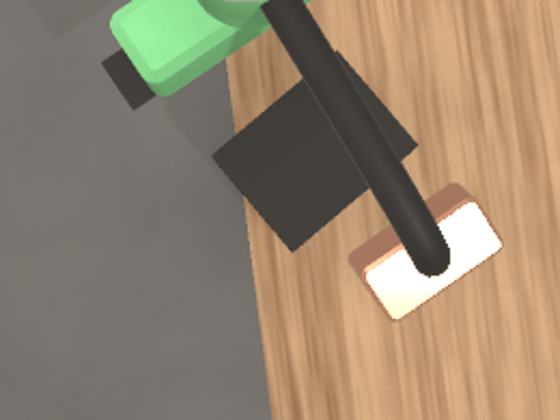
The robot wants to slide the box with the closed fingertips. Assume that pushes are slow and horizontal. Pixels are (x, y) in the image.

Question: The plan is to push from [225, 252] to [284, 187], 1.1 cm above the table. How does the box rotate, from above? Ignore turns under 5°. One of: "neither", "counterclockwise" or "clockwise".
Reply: neither
